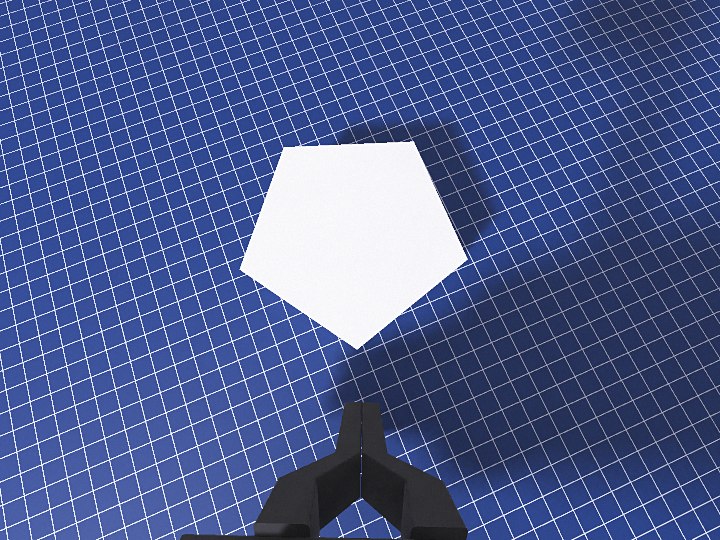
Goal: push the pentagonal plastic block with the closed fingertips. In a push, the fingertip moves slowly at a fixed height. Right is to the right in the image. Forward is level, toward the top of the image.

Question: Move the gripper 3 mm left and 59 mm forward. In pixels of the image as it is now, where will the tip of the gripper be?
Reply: [354, 276]

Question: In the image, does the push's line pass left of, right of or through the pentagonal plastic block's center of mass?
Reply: Through it

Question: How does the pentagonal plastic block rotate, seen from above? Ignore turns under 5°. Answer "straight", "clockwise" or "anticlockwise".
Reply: straight
